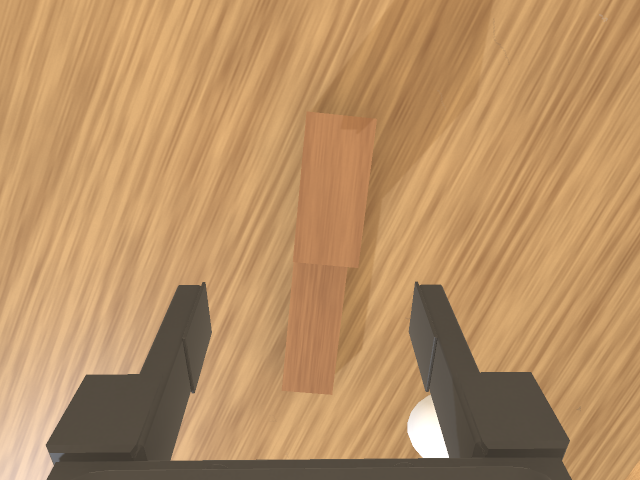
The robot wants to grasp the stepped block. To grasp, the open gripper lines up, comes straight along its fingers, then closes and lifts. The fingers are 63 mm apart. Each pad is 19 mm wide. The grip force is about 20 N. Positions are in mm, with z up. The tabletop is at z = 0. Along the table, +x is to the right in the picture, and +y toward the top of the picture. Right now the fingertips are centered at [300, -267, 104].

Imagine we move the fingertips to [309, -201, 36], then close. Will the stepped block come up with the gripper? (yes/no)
yes

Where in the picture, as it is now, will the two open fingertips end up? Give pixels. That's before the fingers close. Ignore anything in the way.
[255, 97] and [405, 98]

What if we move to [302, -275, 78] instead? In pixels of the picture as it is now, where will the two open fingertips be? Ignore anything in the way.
[230, 302] and [401, 302]

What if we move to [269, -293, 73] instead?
[148, 341] and [311, 341]

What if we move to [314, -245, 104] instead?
[252, 237] and [461, 237]
